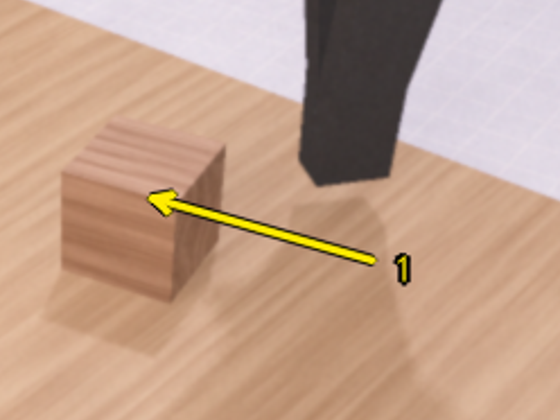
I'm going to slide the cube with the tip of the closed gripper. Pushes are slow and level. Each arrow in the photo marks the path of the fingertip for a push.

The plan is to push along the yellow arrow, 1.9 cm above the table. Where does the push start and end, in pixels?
From [372, 260] to [152, 198]

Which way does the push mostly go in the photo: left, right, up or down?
left

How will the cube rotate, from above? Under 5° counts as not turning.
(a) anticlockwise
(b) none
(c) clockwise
b
